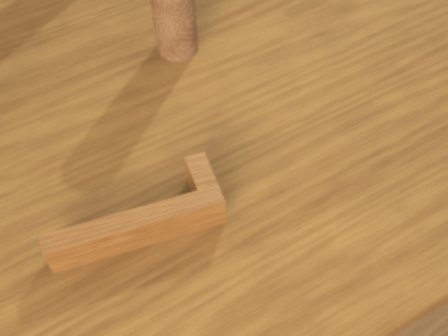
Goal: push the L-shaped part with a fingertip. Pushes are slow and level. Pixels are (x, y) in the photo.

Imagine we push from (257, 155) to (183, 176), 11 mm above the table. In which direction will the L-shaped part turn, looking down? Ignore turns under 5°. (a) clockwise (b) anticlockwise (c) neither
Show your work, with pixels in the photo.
In the photo, it goes mostly left.
The center of mass is at (150, 218).
The push's line passes above the center of mass.
Pushing left, above the center of mass, turns it counterclockwise.
Answer: b
